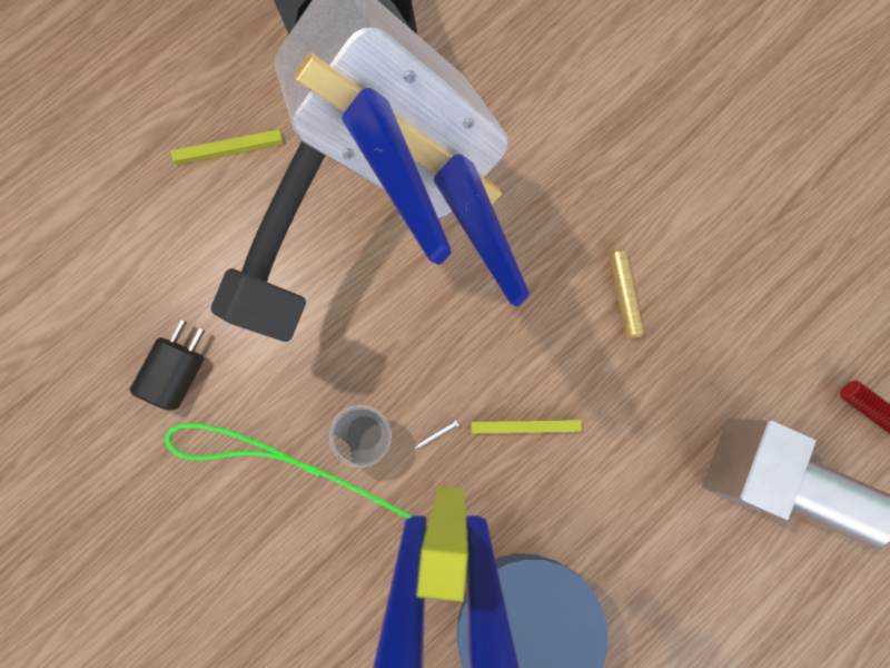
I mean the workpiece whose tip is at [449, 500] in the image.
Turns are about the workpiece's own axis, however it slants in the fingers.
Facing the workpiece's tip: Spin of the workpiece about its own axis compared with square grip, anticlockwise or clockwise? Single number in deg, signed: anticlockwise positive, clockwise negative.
5.7
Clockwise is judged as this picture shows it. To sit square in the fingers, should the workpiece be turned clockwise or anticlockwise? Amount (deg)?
Anticlockwise, 5.7 deg
